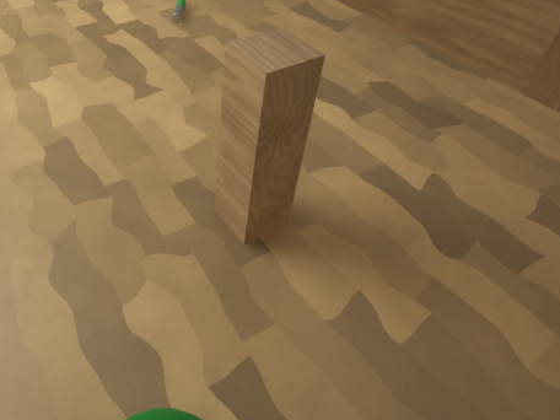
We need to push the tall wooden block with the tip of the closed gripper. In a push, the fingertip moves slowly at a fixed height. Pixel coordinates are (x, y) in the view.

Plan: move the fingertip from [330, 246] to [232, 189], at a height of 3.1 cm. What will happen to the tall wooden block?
It slides, and turns clockwise by about 50° (seen from above).
